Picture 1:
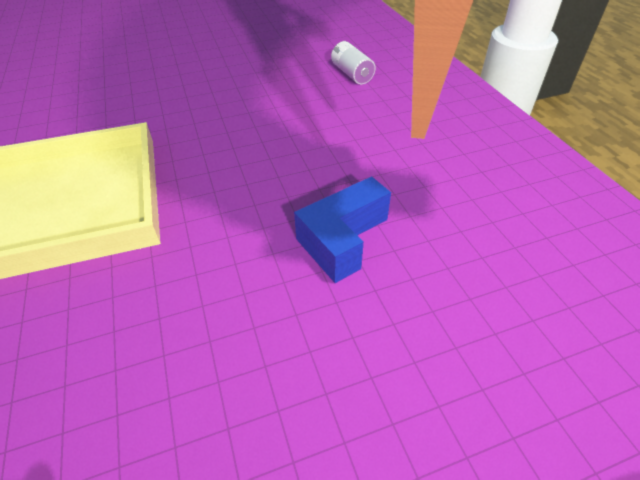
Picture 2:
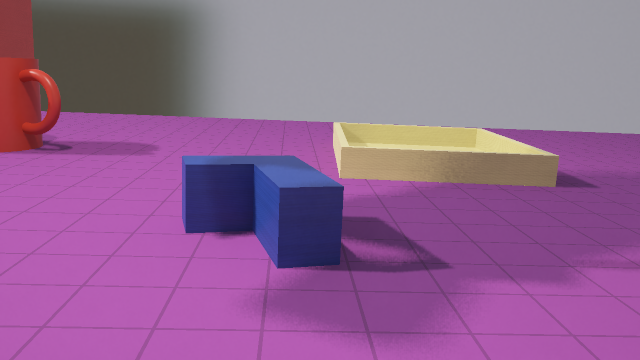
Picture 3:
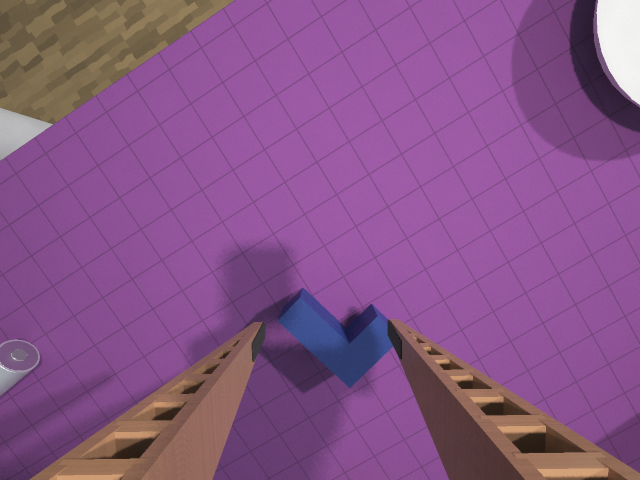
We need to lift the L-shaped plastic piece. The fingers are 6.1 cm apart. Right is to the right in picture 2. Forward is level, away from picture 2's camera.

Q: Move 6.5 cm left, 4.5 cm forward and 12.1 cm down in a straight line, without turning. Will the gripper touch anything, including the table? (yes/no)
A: no
